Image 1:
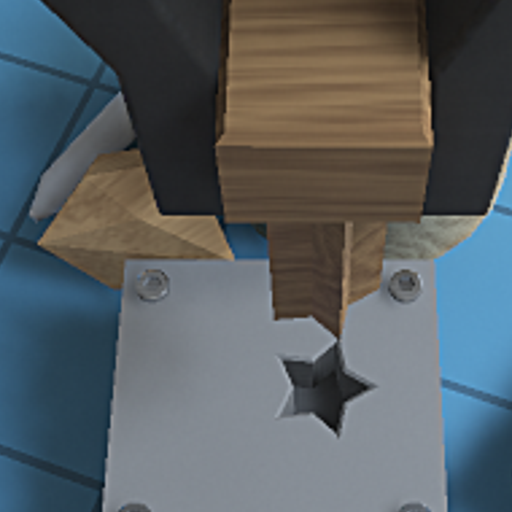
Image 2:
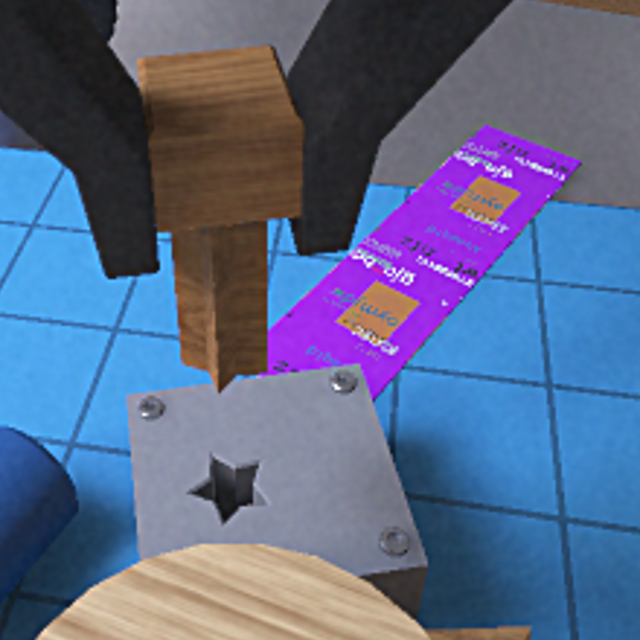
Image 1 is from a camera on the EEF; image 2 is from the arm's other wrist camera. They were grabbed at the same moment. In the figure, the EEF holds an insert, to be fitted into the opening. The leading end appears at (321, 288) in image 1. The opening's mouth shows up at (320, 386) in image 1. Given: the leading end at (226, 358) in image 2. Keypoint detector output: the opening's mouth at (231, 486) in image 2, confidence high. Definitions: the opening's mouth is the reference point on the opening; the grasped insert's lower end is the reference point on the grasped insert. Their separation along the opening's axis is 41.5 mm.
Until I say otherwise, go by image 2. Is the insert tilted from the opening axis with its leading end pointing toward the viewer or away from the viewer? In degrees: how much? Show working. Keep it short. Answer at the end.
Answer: If it were straight, the insert would be seen about 41° from end-on
It's seen about 41° from end-on
Its rear end leans 41 - 41 = 0°
Final answer: 0°
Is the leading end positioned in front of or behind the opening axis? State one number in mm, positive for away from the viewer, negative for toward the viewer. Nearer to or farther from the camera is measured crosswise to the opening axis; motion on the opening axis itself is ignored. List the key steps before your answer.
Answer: Image 2: leading end at (226, 358), opening at (231, 486)
Image 1: leading end at (321, 288), opening at (320, 386)
Let g be the gap along the axis, d the offset away from image 2's camera, and s the offset to the right in image 2
s ≈ 0.0 mm
In image 2 it looks 22.7 mm out along the axis: 0.55 g + 0.84 d = 22.7
In image 1 it looks 13.8 mm out along the axis: 0.33 g - 0.94 d + 0.11 s = 13.8
Solving: g = 41.5 mm, d = -0.1 mm
Final answer: -0.1
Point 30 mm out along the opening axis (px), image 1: (321, 319)
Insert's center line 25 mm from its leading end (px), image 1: (322, 207)
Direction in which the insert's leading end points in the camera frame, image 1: [0.00, 0.52, 0.86]
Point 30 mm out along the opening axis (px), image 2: (227, 397)
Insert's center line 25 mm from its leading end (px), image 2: (222, 259)
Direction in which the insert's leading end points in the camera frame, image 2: [0.03, 0.77, 0.64]
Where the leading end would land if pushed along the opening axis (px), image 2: (231, 486)
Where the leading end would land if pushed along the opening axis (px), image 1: (321, 385)
